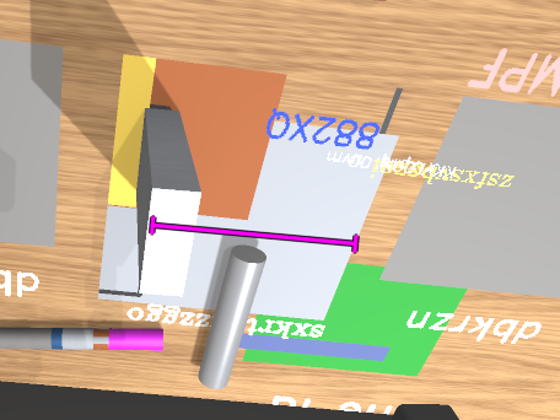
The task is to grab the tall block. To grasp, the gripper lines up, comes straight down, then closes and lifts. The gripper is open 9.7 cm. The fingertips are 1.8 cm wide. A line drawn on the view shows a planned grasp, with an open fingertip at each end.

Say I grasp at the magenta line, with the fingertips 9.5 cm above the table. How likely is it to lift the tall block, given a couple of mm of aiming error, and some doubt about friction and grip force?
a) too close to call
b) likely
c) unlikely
c
